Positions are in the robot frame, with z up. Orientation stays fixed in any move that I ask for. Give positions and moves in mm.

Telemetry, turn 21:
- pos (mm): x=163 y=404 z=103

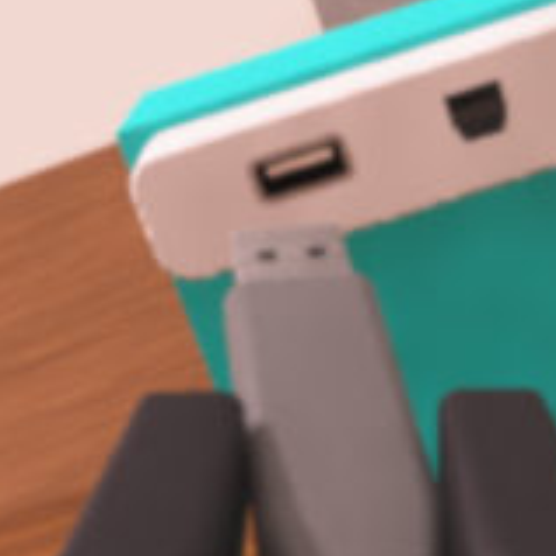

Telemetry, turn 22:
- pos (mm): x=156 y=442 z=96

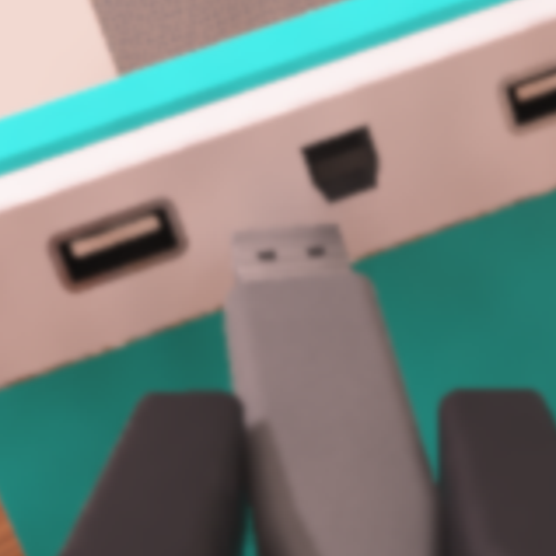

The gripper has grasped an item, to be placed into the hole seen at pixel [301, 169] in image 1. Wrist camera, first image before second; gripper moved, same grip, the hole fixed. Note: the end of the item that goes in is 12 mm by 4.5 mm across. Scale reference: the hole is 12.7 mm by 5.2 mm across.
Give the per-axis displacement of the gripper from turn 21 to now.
x=-7 y=38 z=-7
